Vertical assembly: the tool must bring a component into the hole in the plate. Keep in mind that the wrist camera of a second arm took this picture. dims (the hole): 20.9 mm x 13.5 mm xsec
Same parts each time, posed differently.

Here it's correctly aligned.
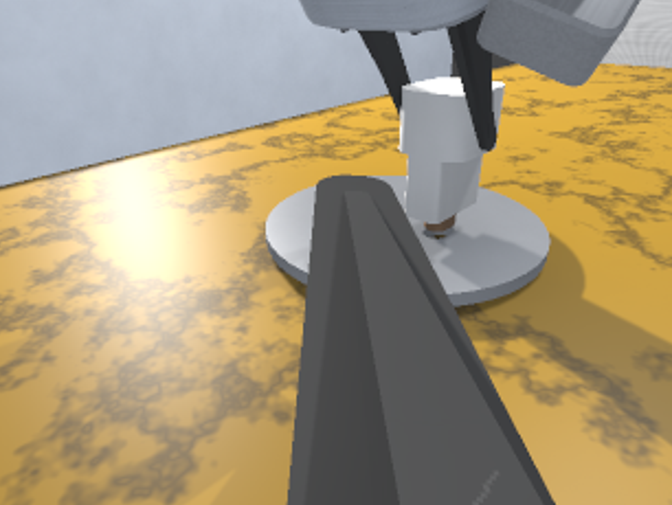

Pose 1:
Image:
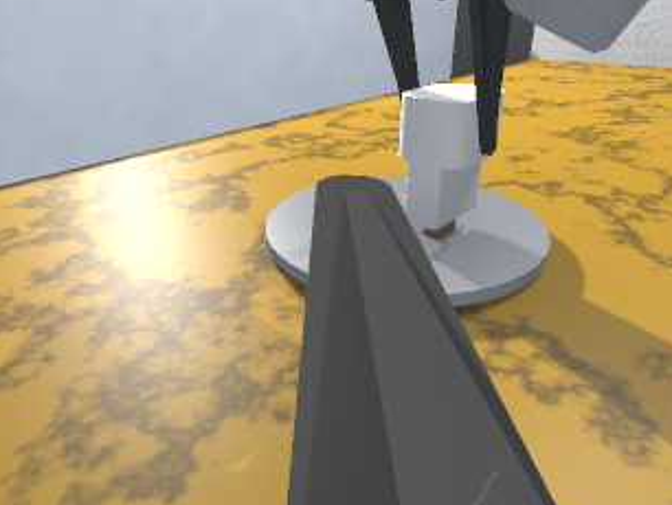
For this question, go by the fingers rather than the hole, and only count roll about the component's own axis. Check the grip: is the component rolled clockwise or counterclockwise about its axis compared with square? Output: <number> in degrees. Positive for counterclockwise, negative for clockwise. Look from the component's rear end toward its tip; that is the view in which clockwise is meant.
0

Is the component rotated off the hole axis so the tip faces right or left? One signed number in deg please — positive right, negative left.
0
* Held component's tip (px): [439, 229]

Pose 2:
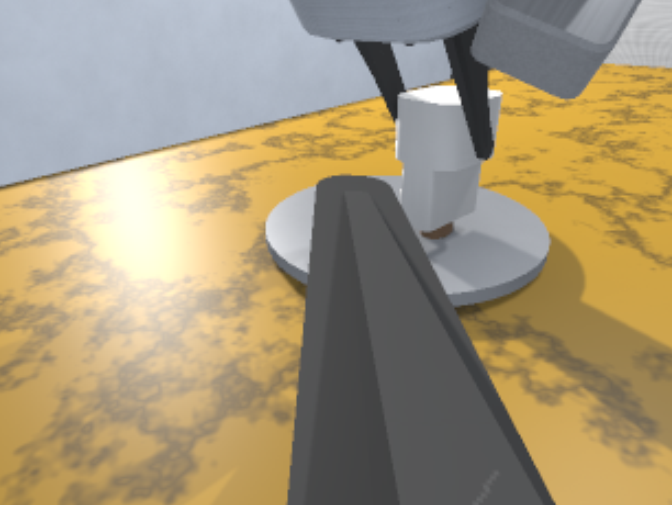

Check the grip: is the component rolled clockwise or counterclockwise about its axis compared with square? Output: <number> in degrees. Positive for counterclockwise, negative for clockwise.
-5

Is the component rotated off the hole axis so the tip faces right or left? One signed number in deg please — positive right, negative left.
0
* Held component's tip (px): [436, 232]

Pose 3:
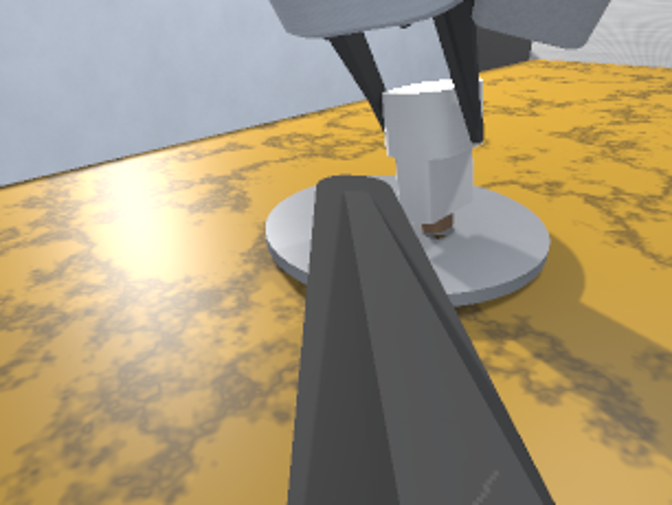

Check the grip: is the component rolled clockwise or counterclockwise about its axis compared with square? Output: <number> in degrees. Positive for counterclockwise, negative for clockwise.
-10

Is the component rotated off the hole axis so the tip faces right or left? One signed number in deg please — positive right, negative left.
7
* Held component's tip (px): [437, 227]

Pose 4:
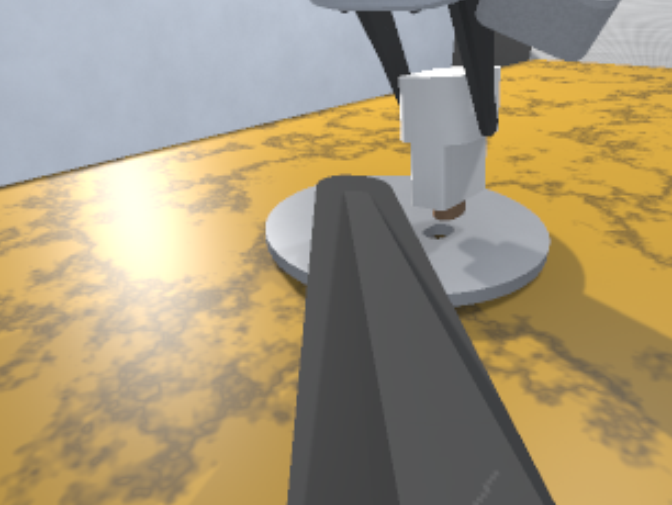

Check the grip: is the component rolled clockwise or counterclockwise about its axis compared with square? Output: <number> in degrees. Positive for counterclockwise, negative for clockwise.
0

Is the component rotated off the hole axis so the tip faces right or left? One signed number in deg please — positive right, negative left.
5
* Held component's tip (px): [449, 214]
